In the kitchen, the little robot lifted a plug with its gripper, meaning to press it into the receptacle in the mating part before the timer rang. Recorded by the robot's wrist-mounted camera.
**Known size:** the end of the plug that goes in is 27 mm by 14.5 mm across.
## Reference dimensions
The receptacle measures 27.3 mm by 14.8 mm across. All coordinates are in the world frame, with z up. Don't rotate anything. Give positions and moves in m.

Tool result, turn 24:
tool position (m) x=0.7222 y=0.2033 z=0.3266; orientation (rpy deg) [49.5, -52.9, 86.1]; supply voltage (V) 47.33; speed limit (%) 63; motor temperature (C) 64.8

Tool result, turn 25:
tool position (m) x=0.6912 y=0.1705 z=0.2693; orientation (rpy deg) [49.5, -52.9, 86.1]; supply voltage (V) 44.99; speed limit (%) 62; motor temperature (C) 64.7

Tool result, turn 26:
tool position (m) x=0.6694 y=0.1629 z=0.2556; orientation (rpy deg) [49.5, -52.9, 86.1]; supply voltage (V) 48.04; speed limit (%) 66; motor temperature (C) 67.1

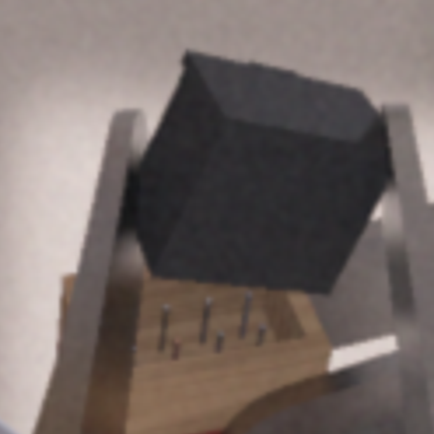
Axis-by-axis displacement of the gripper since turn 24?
x=-0.0528 y=-0.0404 z=-0.0710

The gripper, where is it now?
x=0.6694 y=0.1629 z=0.2556

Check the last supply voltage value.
48.04 V
